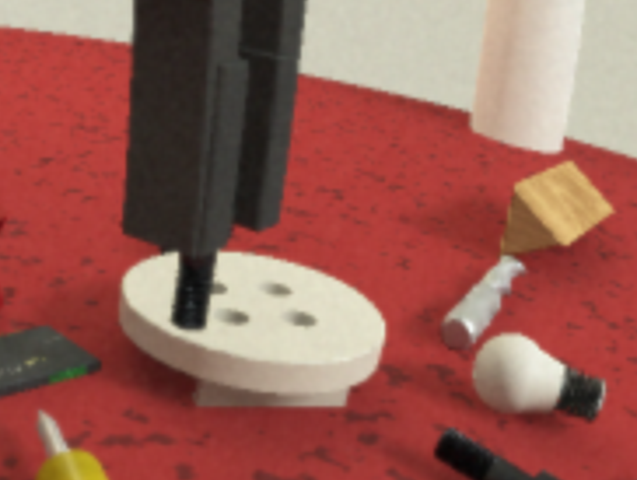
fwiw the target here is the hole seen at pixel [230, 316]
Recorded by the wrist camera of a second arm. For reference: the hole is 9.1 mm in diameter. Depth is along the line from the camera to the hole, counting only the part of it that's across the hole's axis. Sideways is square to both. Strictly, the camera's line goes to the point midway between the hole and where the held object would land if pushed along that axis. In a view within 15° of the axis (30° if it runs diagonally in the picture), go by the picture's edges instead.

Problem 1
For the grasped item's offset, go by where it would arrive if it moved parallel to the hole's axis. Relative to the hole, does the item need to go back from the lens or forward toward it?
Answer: Back from the lens, 23 mm.
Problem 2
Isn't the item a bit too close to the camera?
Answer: Yes
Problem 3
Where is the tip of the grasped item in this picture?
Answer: (188,324)
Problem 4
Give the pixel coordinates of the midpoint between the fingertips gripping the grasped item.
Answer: (203,226)
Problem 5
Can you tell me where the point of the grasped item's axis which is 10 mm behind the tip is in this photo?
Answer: (194,279)
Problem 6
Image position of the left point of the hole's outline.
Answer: (211,313)
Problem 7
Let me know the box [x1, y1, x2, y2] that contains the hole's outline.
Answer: [211, 308, 249, 324]
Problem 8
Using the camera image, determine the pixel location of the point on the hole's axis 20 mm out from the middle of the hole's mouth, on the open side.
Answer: (243,235)
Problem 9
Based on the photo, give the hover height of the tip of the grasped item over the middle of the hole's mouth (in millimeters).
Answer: 6
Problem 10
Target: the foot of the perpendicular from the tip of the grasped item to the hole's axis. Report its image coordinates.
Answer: (234,291)
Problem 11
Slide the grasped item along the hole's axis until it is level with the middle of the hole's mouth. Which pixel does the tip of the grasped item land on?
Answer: (183,351)
